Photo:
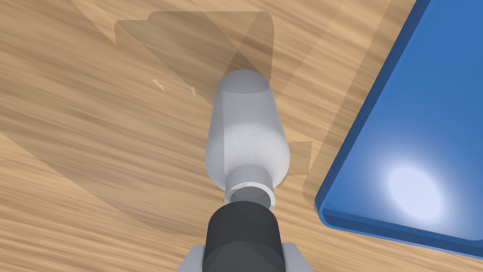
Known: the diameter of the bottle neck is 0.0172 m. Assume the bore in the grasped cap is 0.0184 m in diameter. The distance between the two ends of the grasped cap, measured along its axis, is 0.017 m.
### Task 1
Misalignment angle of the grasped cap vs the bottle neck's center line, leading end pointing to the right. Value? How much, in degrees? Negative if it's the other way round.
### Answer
0

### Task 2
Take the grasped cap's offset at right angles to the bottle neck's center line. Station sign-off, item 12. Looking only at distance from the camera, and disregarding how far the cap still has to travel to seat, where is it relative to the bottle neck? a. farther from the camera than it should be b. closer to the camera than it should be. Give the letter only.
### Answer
a

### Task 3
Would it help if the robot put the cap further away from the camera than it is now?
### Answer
No

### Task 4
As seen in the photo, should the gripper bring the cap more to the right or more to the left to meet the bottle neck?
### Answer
It should bring it more to the right.

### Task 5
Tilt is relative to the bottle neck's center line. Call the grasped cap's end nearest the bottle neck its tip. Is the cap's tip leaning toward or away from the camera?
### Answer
It's leaning away from the camera.

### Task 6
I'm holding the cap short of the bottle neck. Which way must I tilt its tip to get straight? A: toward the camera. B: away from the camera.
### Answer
A

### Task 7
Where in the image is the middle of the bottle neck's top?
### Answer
(250, 203)

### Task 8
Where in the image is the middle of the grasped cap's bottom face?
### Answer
(243, 229)

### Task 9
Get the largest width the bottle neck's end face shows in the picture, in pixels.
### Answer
51

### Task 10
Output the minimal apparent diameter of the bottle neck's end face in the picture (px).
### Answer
39

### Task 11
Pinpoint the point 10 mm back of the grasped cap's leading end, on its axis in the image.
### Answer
(243, 253)

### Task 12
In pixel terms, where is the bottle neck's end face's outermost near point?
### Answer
(249, 182)

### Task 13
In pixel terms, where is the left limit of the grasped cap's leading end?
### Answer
(208, 230)

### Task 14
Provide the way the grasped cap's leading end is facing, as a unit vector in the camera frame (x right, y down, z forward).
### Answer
[-0.01, -0.42, 0.91]

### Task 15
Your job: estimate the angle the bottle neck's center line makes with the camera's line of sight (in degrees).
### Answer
41

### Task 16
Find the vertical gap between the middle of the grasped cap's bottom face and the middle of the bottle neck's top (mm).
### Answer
9.4

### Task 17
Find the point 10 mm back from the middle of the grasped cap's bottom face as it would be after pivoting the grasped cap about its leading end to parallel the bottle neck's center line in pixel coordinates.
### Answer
(243, 255)

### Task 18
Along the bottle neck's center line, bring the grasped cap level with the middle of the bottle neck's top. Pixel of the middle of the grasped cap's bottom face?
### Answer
(242, 208)
